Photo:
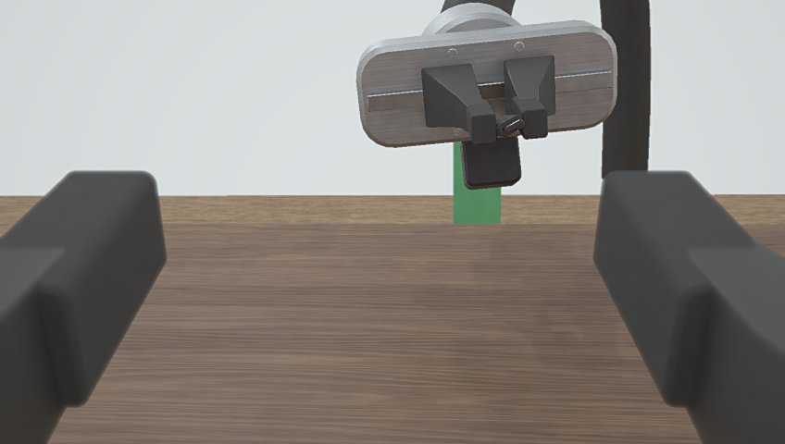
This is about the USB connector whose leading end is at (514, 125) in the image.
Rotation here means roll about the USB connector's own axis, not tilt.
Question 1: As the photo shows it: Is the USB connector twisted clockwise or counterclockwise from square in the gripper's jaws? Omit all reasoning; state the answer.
counterclockwise
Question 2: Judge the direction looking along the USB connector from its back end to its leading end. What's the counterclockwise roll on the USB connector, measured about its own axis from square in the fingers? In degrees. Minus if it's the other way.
-23
